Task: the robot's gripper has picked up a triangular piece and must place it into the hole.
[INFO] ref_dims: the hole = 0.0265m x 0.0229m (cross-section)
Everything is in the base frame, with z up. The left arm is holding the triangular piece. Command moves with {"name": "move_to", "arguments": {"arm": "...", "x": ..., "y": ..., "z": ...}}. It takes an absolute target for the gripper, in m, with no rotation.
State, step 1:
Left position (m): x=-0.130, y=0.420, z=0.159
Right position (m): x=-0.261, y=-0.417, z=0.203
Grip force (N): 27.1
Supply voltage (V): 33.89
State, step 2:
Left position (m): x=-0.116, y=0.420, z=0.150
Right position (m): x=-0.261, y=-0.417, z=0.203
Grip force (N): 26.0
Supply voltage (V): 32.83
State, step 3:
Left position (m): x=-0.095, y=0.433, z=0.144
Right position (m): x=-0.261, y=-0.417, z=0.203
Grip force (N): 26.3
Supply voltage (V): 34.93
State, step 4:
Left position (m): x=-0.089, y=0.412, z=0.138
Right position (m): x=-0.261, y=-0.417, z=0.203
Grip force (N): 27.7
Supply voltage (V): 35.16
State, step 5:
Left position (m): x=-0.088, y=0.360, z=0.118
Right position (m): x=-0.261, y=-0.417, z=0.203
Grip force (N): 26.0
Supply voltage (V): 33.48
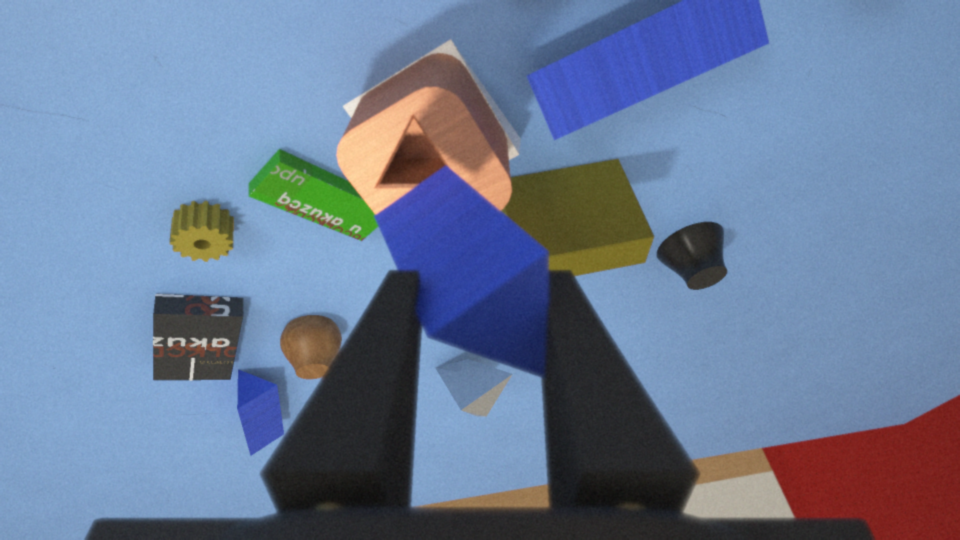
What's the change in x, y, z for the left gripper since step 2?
x=0.028, y=-0.060, z=-0.032
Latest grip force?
26.0 N
